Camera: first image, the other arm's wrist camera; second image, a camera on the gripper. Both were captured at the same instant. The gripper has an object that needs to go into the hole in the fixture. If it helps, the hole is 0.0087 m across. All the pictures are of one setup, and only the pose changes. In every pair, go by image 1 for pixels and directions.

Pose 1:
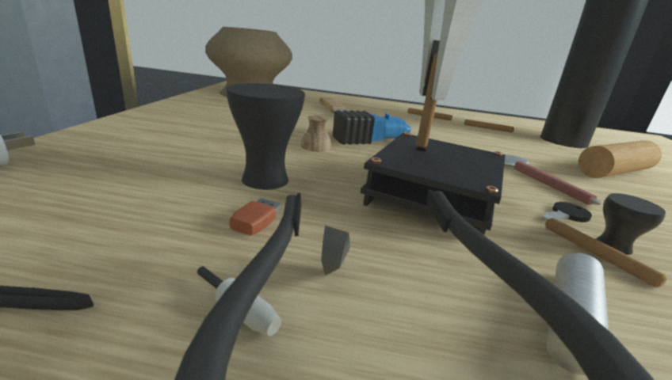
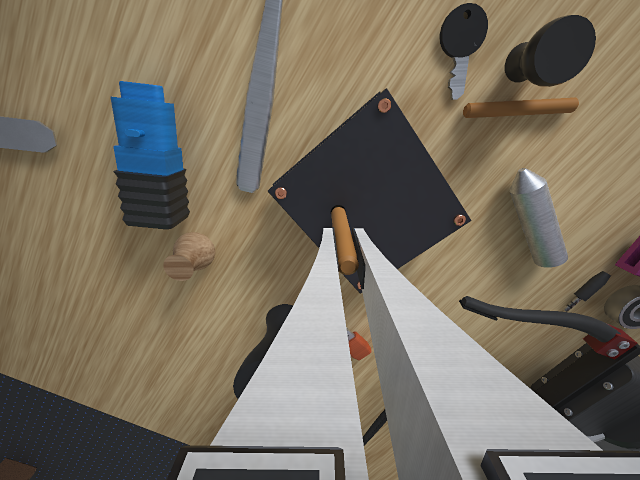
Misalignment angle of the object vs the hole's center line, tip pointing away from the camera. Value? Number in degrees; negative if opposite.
0
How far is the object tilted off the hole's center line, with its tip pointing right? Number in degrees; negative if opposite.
0
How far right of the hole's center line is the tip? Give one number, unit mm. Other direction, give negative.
0.0
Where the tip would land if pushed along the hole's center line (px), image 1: (420, 149)
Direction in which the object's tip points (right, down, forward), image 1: [-0.10, 0.90, 0.43]

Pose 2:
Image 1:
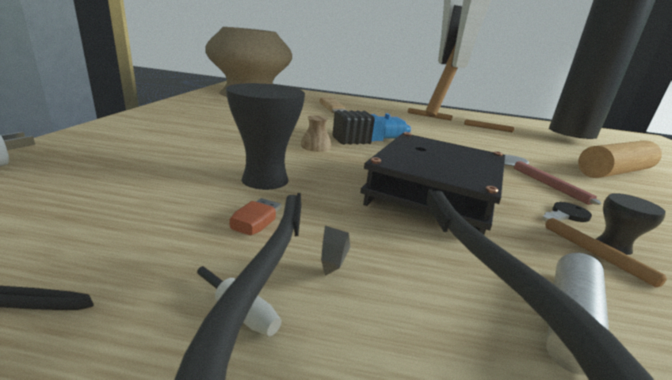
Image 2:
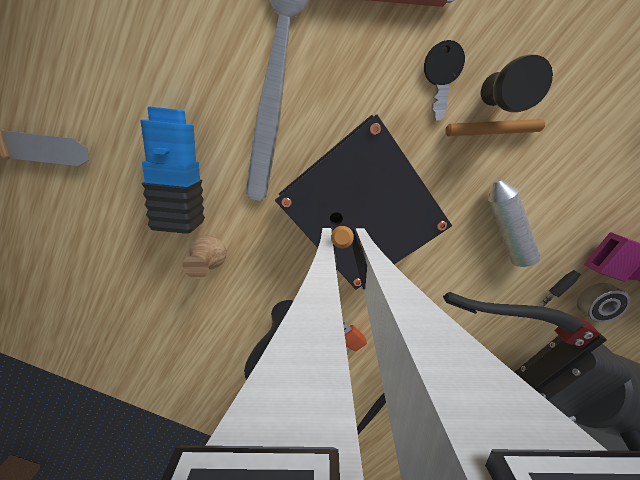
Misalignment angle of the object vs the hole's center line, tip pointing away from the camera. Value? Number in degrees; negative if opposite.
-20
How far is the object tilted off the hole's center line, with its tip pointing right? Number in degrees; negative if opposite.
-13
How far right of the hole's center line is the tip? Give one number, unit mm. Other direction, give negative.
1.3
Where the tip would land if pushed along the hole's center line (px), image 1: (421, 151)
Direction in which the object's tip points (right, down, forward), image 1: [-0.39, 0.91, 0.14]
